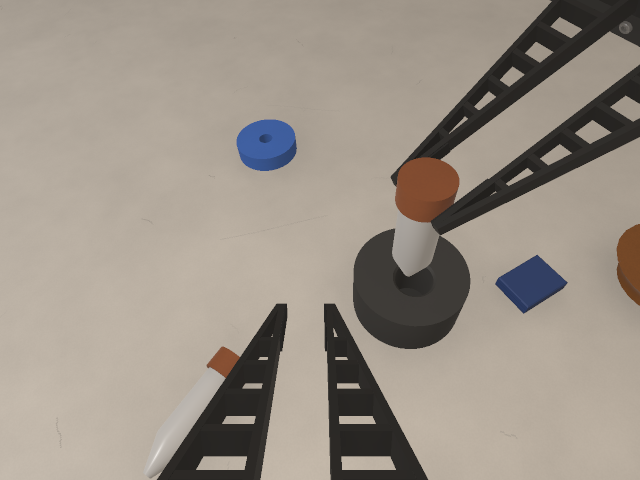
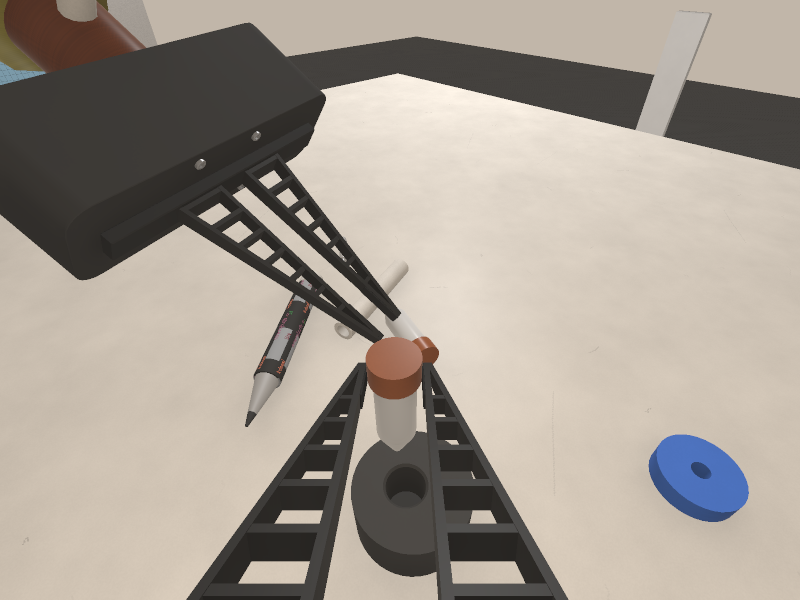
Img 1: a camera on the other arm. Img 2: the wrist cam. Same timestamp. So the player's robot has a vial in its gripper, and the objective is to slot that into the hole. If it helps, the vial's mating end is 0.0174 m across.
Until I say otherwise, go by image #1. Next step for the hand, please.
Shift the vial 3.4 mm right and 9.2 mm away from the camera. Then slide it straight in.
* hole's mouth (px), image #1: x=414, y=278
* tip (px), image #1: x=408, y=272
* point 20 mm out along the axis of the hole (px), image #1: x=419, y=256
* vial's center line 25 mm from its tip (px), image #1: x=415, y=240
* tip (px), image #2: x=397, y=446
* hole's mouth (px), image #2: x=405, y=485
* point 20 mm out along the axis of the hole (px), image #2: x=405, y=463
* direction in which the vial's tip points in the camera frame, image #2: [0.00, 0.76, 0.65]
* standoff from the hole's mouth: 18.6 mm
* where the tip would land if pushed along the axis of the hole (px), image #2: x=397, y=467
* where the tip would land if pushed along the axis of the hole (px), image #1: x=404, y=291
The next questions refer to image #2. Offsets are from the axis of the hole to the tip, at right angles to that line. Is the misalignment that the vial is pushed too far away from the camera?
Yes
